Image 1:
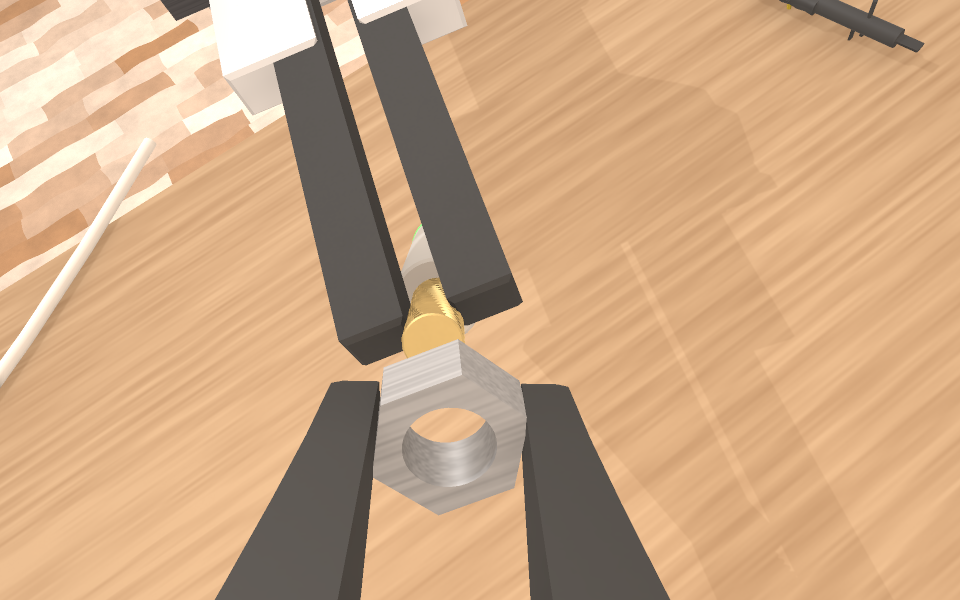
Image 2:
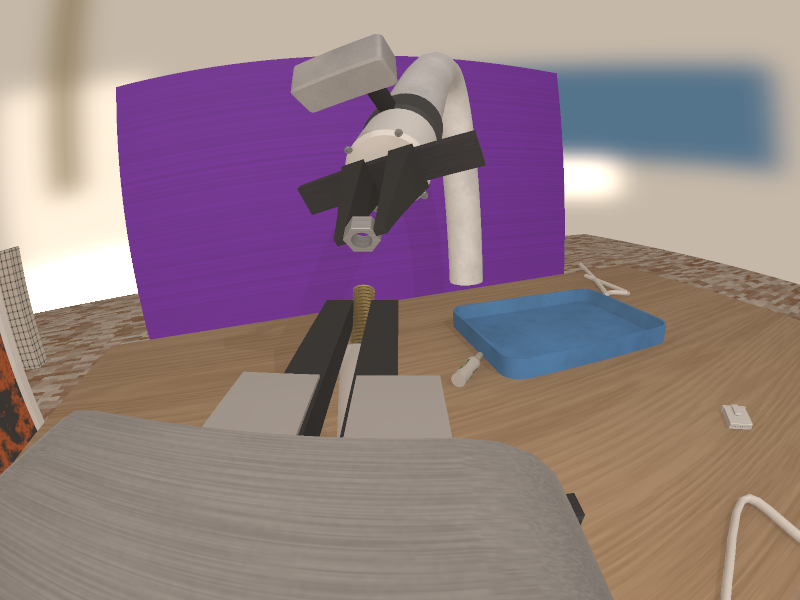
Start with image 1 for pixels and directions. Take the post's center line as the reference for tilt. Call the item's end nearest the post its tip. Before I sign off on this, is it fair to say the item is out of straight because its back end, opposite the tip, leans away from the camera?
Yes

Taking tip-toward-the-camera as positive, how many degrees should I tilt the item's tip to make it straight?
-11 degrees

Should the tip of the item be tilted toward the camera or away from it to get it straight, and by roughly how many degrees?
Away from the camera, 11°

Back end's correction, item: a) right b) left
b

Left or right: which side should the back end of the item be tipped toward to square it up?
Left

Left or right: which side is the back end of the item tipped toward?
Right

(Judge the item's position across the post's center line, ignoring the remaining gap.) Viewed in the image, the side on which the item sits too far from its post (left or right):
Right
